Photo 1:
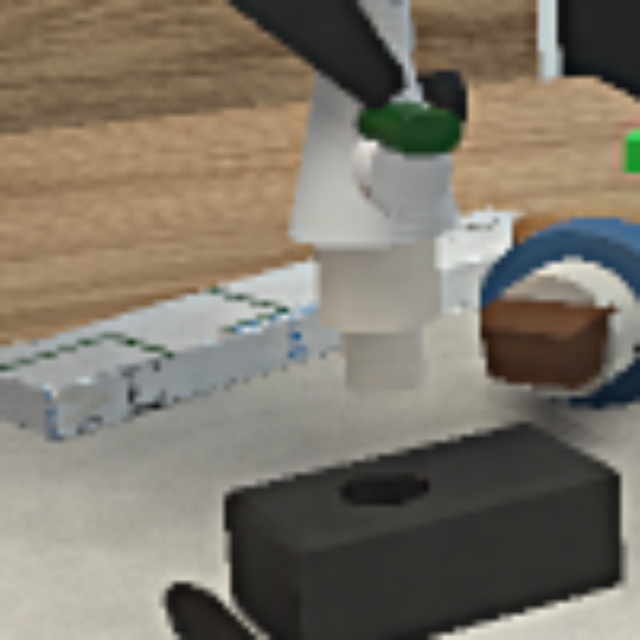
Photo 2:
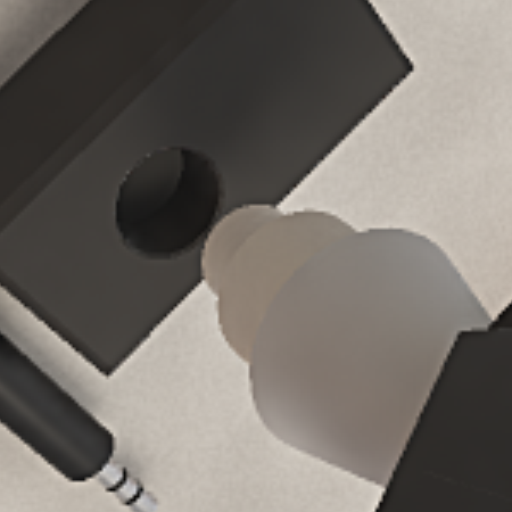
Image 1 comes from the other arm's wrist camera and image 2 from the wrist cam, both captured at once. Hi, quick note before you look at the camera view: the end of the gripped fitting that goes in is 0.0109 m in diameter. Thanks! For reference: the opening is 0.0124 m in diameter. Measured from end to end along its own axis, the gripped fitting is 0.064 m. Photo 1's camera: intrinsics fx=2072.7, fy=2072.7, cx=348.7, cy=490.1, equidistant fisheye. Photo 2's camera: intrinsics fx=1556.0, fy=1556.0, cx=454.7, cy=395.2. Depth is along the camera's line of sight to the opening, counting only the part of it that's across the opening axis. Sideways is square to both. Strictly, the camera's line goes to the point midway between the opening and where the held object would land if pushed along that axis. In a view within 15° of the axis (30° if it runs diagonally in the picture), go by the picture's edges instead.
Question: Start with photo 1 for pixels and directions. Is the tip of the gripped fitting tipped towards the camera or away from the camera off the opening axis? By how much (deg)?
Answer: 2 degrees towards

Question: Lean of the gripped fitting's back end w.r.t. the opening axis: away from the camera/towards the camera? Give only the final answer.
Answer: Away

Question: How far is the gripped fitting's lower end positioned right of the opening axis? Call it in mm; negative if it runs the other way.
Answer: 1

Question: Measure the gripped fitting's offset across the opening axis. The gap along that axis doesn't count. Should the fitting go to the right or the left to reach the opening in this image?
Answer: The left

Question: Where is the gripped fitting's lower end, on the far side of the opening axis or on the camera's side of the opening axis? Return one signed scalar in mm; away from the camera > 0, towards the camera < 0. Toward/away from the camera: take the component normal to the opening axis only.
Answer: 1

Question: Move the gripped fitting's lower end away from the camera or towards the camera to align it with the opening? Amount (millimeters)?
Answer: 1 mm towards
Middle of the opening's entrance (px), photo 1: [383, 489]
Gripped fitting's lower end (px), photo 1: [385, 383]
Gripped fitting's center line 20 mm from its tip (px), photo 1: [375, 240]
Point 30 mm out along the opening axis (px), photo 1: [368, 280]
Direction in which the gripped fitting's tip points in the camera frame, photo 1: [0.07, 0.94, 0.33]
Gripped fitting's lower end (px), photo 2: [247, 252]
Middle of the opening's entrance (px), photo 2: [170, 204]
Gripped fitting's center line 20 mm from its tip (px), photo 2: [350, 336]
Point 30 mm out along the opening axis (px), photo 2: [312, 327]
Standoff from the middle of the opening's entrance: 15 mm
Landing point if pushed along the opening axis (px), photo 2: [180, 195]
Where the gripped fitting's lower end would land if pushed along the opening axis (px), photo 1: [392, 486]

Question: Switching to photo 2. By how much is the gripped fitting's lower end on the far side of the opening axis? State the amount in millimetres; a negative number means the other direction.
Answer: 0

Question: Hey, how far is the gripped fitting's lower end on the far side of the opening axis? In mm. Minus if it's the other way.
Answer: 0
